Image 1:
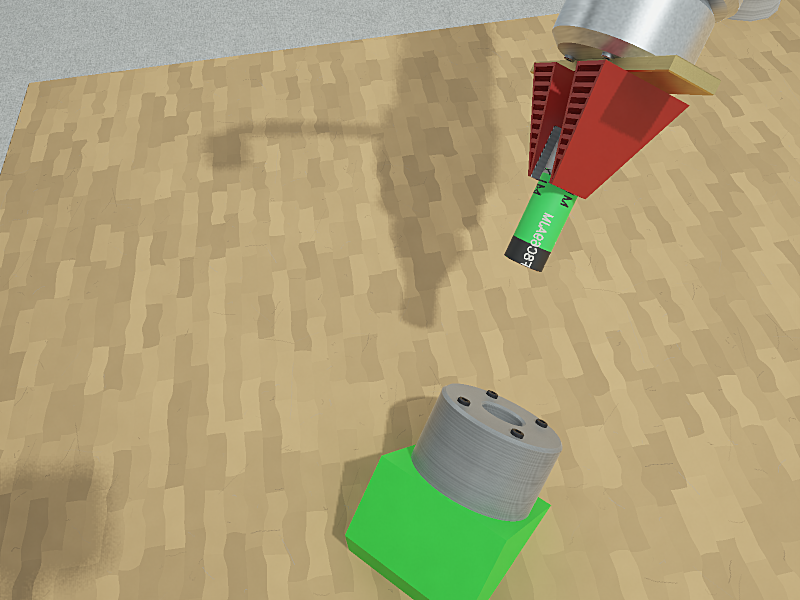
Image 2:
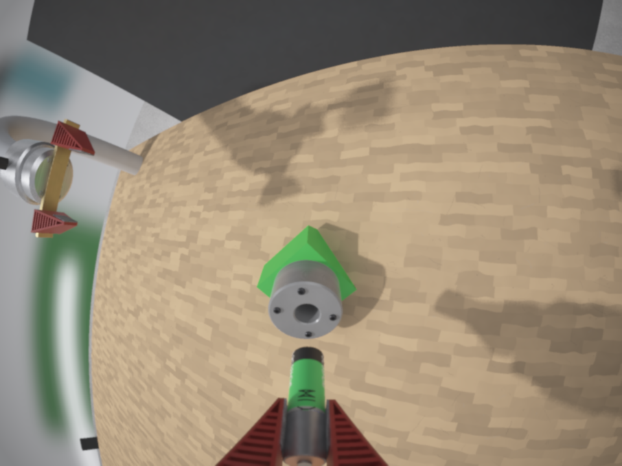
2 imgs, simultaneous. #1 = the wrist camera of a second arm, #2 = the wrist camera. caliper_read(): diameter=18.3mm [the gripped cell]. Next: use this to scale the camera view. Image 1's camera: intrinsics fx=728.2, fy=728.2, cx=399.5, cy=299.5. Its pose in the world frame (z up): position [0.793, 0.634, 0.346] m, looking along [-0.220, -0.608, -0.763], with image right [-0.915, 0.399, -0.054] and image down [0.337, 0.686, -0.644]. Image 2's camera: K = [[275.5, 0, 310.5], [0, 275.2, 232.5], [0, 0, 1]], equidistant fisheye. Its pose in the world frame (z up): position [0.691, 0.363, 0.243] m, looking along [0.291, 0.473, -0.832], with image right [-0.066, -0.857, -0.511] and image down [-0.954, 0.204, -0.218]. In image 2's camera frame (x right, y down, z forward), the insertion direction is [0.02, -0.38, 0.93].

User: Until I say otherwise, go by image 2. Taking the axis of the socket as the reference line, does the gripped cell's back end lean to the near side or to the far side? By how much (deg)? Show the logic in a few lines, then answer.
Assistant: If it were straight, the gripped cell would be seen about 48° from end-on
It's seen about 48° from end-on
Its back end leans 48 - 48 = 0°
Answer: 0°
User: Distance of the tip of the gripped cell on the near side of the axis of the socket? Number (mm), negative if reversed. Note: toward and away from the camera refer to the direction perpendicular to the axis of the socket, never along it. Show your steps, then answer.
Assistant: Image 2: tip at (307,356), socket at (307,314)
Image 1: tip at (522,264), socket at (503,413)
Let g be the gap along the axis, d the offset away from image 2's camera, and s the offset to the right in image 2
s ≈ 1.6 mm
In image 2 it looks 24.8 mm out along the axis: 0.63 g + 0.77 d = 24.8
In image 1 it looks 62.8 mm out along the axis: 0.97 g + 0.13 d + 0.22 s = 62.8
Solving: g = 67.5 mm, d = -23.0 mm
Answer: 23.0
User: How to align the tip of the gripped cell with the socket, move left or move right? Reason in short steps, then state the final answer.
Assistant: Tip at (307,356), socket at (307,314)
Gap along the axis ≈ 67.7 mm
Pushed straight in, it lands at (310,291)
Its miss has a component of 2.1 px right
Scale that way ≈ 1.26 px/mm
Offset = 2.1 / 1.26 = 1.7 mm
Answer: Left
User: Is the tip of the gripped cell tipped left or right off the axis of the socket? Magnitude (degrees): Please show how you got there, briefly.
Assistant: Tip at (307,356)
50 mm back along its center line: (305,433)
If it were straight, that would be at (305,433)
The difference has a component of 0.3 px right
At about 2.24 px/mm, that's 0.3 / 2.24 = 0.1 mm
Its back end leans asin(0.1 / 50) = 0° that way
Answer: 0°
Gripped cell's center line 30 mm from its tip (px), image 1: (552,201)
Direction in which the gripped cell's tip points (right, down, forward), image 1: [-0.40, 0.90, 0.18]
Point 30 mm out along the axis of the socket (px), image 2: (306,339)
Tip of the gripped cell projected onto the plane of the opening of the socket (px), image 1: (459,397)
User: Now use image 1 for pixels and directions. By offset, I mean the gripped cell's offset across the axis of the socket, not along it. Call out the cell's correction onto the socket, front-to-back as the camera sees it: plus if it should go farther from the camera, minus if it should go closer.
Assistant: +9.4 mm
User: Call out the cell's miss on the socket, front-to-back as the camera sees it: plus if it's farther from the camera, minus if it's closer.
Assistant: -9.4 mm
